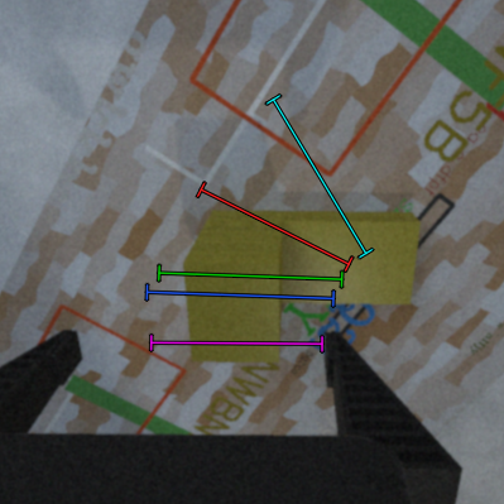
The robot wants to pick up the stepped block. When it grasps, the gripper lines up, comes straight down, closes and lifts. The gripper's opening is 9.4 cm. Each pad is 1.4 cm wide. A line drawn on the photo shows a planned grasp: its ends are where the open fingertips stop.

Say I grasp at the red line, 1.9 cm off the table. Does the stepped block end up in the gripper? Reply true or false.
false
